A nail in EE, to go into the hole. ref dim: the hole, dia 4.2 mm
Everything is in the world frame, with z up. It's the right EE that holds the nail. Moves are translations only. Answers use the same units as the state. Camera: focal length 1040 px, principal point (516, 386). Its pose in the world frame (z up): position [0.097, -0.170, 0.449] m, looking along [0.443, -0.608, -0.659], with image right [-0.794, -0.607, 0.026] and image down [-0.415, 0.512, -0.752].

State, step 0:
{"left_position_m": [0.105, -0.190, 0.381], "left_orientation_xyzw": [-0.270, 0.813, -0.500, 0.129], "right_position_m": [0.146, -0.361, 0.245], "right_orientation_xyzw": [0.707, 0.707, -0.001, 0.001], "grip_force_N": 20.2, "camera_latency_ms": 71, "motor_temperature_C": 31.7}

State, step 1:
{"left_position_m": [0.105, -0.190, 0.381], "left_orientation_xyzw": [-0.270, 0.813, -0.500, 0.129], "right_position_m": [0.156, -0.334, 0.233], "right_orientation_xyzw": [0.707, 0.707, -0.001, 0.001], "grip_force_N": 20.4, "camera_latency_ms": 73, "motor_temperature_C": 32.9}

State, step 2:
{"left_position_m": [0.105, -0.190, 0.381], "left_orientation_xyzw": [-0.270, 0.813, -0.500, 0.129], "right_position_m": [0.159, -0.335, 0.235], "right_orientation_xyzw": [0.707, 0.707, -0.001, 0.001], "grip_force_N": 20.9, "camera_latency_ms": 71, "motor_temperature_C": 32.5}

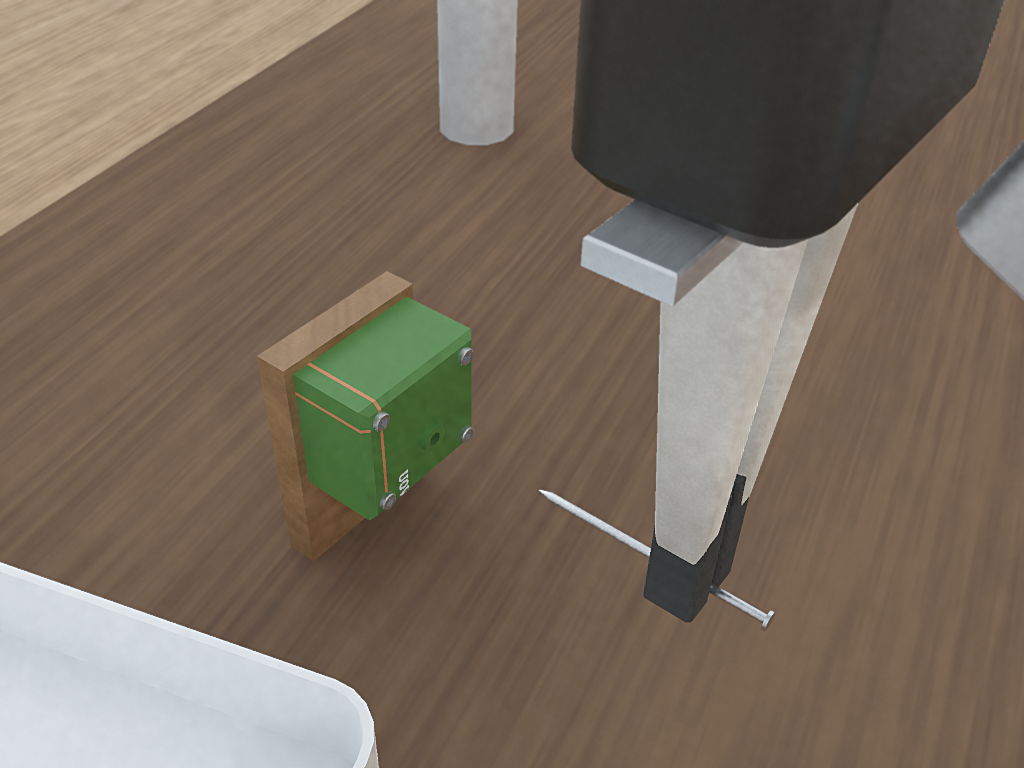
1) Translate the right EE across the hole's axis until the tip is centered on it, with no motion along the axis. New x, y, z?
[0.159, -0.333, 0.234]
